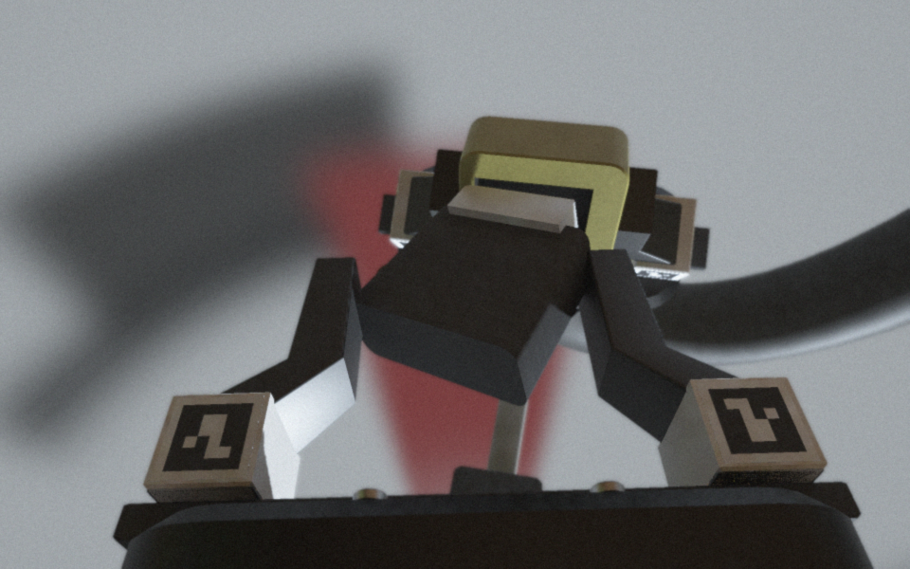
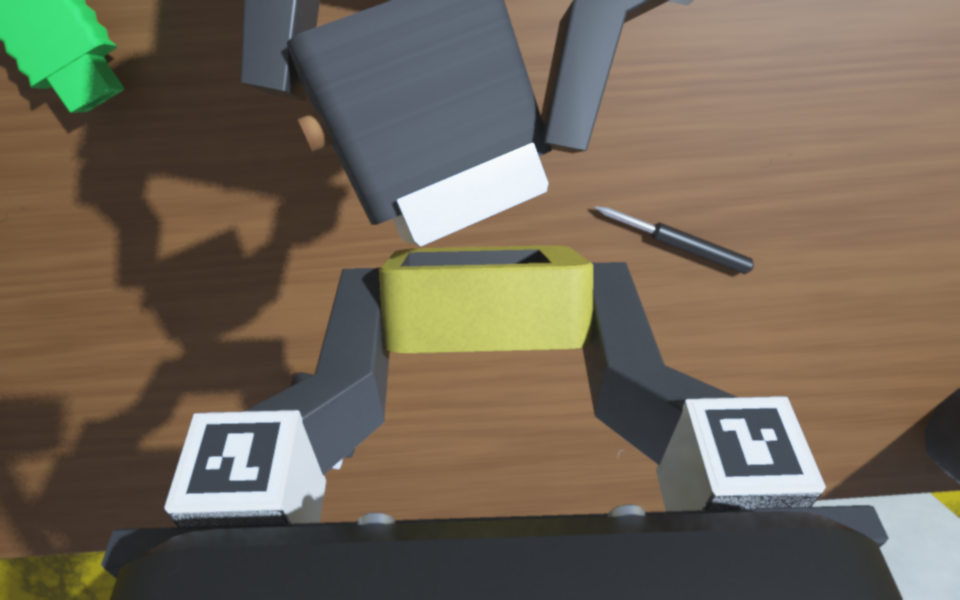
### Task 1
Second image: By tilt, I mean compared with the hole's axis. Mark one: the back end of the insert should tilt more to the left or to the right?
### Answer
right
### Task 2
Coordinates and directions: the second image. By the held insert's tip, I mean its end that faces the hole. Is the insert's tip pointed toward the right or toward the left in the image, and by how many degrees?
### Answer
Toward the right, 21°
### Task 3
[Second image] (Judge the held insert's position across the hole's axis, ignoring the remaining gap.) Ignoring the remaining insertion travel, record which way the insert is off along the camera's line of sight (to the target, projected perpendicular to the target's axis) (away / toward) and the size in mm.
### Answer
Away, 4 mm
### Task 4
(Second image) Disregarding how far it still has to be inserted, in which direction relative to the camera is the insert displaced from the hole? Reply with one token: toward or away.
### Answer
away
